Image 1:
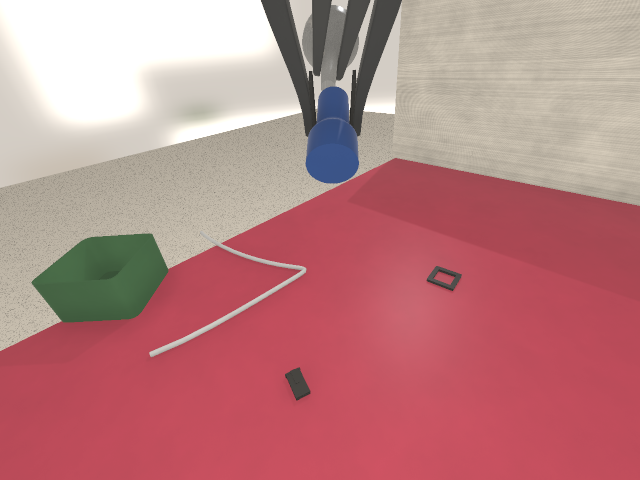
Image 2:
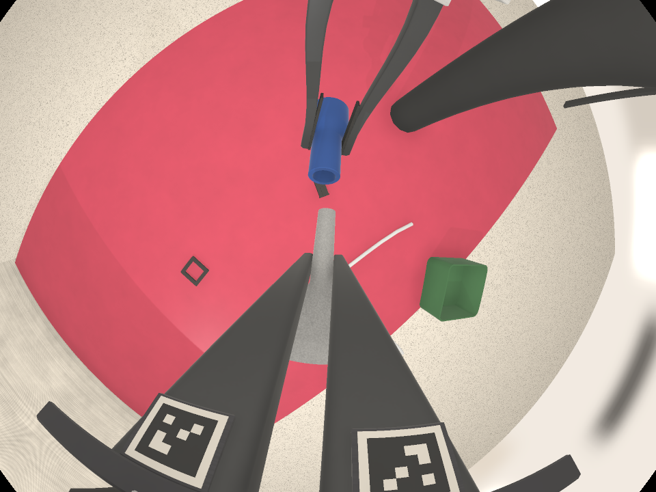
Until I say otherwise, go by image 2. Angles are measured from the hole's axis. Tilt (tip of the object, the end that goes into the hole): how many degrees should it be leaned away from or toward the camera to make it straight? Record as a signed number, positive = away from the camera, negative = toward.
3°
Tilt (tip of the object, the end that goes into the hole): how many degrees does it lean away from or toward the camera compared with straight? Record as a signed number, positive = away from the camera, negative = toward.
-3°
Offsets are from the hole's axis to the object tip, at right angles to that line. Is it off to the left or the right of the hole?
right
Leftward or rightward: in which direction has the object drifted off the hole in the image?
Rightward
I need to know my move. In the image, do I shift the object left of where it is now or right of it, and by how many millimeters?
Left of it, 3 mm
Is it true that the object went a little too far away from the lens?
Yes
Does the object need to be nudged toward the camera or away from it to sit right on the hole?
Toward it
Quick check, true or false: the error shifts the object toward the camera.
False
